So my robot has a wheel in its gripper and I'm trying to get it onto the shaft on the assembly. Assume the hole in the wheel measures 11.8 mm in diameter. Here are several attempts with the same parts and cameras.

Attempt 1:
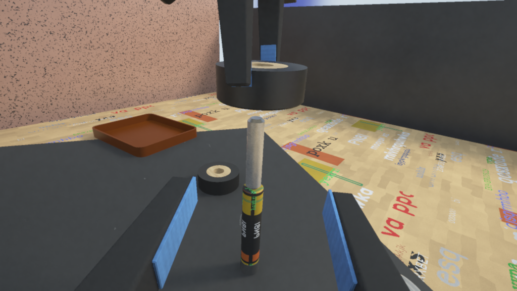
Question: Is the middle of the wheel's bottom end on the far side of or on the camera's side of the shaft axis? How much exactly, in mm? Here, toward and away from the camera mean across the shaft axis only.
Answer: 0.0 mm
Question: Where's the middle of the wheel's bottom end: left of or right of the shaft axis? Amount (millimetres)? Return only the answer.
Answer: 1.6 mm right
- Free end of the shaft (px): (256, 117)
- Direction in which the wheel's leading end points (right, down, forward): [-0.04, 0.91, 0.41]

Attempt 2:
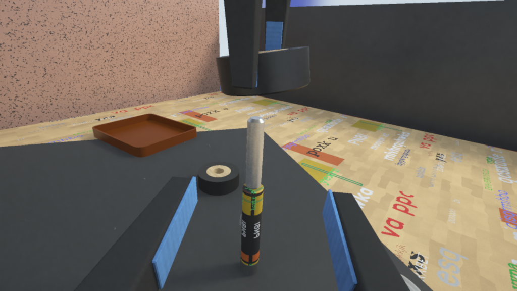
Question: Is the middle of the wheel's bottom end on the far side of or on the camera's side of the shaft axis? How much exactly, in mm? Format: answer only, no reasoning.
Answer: 0.4 mm to the camera's side
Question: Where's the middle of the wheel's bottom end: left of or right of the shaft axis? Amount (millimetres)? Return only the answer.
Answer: 3.8 mm right
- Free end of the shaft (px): (256, 117)
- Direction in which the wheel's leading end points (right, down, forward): [0.11, 0.92, 0.37]

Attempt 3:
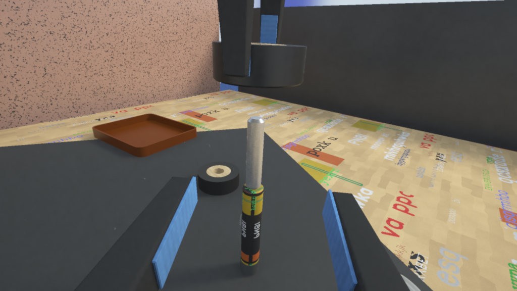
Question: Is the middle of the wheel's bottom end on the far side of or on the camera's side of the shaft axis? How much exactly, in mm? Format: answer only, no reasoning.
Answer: 0.0 mm
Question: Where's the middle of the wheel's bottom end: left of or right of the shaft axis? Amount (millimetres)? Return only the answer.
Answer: 0.0 mm
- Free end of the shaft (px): (256, 117)
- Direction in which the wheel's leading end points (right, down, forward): [-0.05, 0.92, 0.40]

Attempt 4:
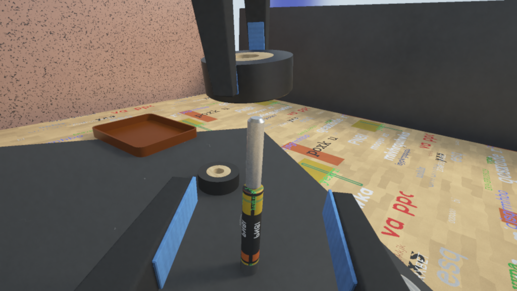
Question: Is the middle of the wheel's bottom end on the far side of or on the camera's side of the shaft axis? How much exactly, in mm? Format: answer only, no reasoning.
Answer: 2.5 mm to the far side
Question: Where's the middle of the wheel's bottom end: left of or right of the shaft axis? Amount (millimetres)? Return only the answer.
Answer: 4.2 mm left
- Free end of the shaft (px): (256, 117)
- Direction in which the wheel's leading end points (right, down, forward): [0.05, 0.88, 0.47]

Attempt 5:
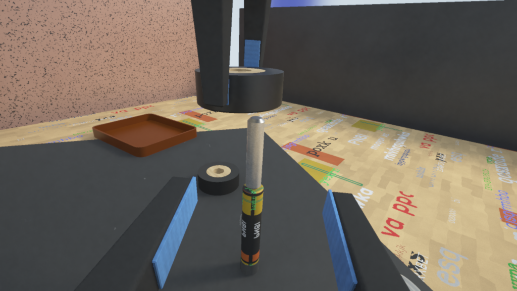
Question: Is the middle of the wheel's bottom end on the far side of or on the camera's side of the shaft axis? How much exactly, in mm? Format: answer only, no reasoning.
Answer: 3.2 mm to the far side
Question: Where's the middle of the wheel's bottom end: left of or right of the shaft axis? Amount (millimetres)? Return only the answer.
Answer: 8.8 mm left
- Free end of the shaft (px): (256, 117)
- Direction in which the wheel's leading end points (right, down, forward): [-0.02, 0.92, 0.38]

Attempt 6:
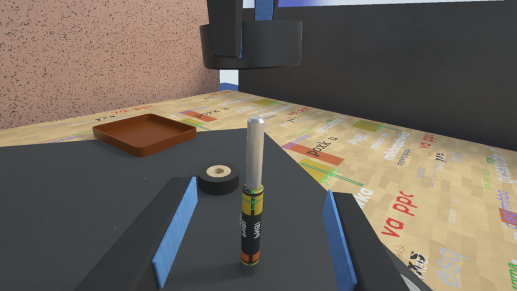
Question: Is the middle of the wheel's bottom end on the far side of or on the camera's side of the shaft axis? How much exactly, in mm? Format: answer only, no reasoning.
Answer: 6.4 mm to the camera's side
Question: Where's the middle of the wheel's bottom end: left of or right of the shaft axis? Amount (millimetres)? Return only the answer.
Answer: 2.9 mm left
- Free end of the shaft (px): (256, 117)
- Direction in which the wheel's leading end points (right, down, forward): [0.04, 0.92, 0.38]

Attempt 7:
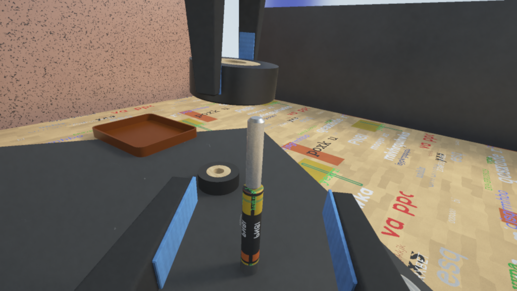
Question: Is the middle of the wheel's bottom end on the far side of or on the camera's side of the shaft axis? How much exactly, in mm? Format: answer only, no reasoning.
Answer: 5.1 mm to the far side
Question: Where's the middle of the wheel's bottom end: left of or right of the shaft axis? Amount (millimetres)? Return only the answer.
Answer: 12.6 mm left
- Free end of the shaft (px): (256, 117)
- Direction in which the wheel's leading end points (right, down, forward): [-0.10, 0.91, 0.40]

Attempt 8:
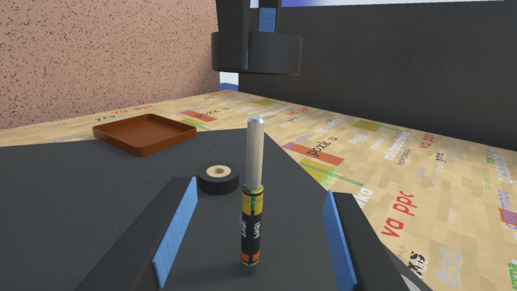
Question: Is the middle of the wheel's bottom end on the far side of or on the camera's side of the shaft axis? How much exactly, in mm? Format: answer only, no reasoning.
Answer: 4.2 mm to the far side
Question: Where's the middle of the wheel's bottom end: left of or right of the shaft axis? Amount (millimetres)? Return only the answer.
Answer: 1.4 mm left
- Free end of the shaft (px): (256, 117)
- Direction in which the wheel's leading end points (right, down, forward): [-0.05, 0.95, 0.31]
